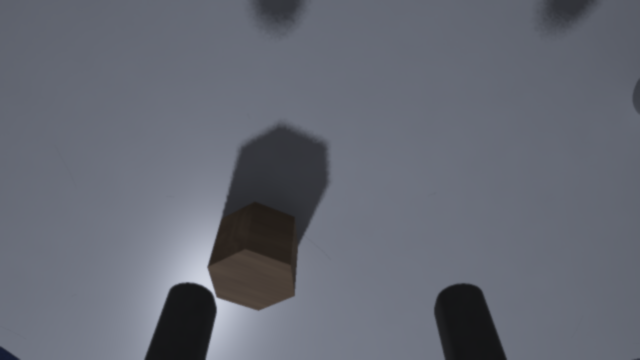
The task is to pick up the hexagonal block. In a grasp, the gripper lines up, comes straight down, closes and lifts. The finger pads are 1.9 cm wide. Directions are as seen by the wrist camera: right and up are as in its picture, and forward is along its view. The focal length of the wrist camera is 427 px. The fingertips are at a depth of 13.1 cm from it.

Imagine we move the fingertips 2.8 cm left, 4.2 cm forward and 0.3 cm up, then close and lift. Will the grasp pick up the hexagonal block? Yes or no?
Yes

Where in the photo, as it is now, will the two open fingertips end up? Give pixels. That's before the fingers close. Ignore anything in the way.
(173, 264) and (338, 265)

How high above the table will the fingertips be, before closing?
1.8 cm

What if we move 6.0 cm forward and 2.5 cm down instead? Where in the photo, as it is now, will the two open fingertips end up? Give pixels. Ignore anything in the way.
(248, 319) and (398, 320)

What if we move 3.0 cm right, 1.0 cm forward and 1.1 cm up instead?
(312, 259) and (516, 260)
